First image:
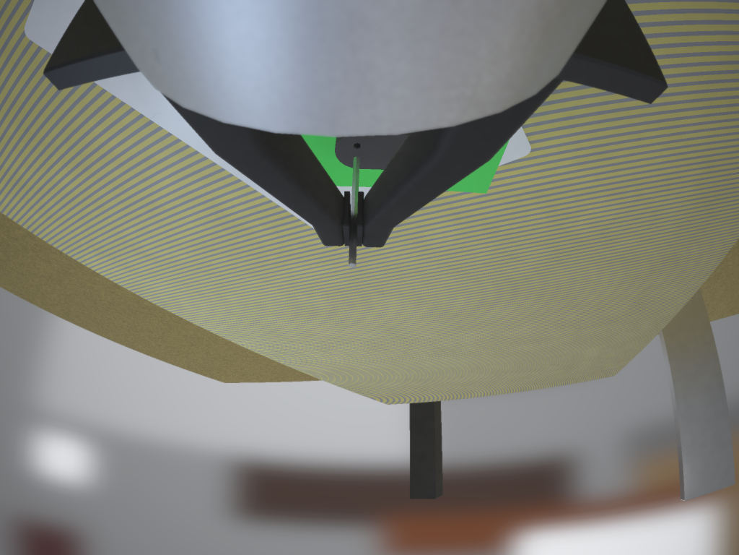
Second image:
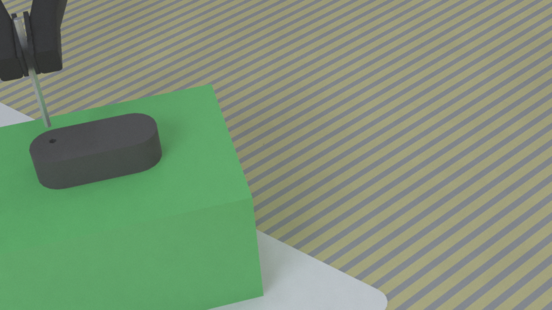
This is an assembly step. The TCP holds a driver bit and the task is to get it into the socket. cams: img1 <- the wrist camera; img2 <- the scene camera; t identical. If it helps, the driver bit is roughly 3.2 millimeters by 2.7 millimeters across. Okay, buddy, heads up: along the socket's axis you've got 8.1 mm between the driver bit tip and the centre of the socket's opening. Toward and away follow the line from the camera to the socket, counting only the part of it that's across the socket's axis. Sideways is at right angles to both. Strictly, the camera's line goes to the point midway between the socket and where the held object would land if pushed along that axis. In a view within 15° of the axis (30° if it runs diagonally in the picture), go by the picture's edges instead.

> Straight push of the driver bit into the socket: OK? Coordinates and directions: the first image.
Yes. It's lined up and straight, so guide it straight in.

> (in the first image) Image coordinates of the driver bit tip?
(356, 158)

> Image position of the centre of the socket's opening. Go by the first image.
(357, 146)

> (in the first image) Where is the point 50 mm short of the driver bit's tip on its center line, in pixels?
(352, 257)

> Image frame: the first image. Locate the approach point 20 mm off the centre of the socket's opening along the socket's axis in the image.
(355, 178)

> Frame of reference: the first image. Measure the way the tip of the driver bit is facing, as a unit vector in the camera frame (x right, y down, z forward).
[0.01, -0.88, 0.47]

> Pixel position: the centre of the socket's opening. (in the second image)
(52, 140)

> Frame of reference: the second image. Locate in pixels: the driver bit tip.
(48, 125)

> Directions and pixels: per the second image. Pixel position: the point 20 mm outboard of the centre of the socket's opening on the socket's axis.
(41, 103)

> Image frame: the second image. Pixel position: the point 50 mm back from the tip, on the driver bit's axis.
(19, 26)

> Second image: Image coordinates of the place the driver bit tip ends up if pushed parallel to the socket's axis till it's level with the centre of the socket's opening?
(52, 140)

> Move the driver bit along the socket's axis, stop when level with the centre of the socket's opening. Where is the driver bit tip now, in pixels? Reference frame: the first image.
(357, 146)
